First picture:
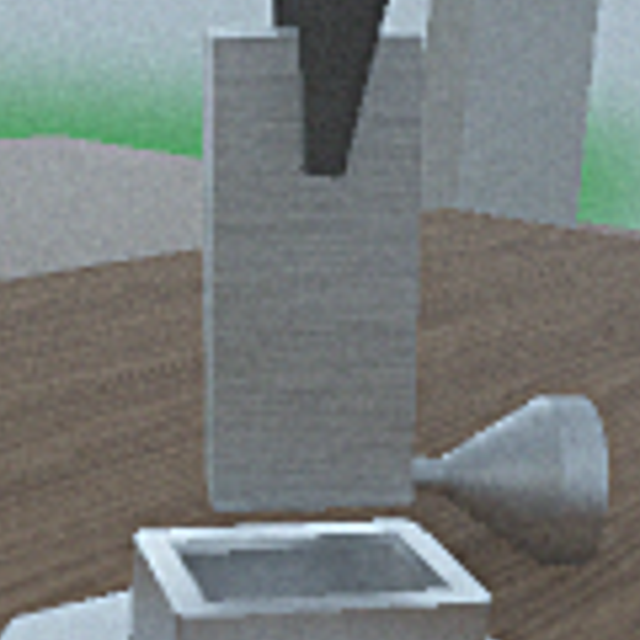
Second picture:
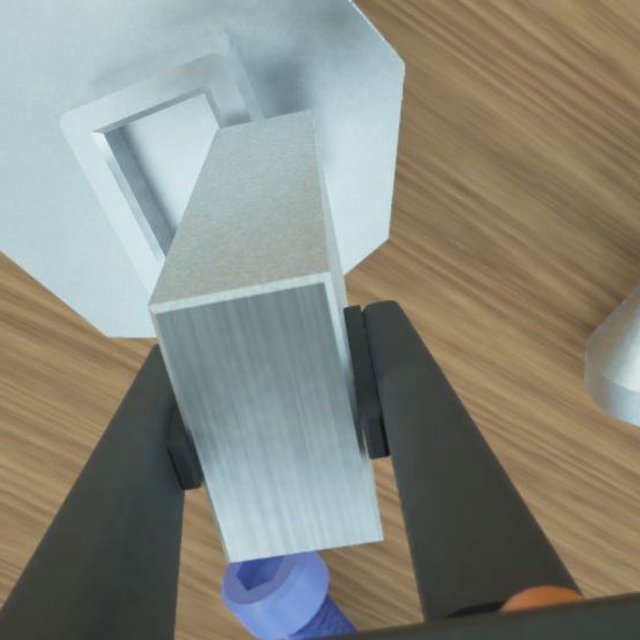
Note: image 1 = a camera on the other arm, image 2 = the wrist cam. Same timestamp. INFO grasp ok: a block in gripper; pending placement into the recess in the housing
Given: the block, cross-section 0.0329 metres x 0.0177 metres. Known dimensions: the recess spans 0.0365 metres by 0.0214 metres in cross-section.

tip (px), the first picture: [305, 490]
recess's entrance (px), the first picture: [307, 564]
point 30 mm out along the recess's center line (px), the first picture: [320, 381]
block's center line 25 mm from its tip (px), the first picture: [307, 347]
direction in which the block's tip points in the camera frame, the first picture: [0.00, 0.98, 0.20]
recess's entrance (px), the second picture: [191, 200]
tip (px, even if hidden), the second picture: [282, 202]
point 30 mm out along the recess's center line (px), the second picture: [174, 266]
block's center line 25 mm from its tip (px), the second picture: [280, 250]
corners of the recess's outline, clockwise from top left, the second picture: [101, 136], [203, 95], [274, 259], [181, 293]
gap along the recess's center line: 0.006 m
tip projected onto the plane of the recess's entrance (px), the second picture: [282, 192]
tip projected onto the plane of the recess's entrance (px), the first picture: [303, 523]

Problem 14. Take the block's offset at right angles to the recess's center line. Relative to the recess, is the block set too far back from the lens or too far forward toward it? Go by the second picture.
Too far forward toward the lens, 4 mm.

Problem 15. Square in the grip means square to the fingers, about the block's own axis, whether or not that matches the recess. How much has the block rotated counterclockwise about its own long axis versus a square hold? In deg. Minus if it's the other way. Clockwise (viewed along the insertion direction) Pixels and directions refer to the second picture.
0

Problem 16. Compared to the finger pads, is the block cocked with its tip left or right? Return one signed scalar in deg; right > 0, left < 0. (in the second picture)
1

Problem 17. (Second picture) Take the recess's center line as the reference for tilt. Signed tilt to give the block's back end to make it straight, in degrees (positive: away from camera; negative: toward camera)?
+3°

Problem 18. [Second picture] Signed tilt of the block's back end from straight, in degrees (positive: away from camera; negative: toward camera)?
-3°

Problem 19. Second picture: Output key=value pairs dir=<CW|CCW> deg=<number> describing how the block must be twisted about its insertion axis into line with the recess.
dir=CCW deg=9

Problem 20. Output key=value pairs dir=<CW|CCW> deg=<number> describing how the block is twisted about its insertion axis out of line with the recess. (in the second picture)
dir=CW deg=9

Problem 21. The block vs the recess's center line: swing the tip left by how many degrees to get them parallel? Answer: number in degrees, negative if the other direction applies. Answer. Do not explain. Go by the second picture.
2

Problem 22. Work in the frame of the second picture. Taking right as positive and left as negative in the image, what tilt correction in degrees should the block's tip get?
-2°

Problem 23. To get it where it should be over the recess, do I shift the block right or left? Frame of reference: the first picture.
right

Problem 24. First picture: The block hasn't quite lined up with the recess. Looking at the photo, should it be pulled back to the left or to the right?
It should be pulled back to the right.
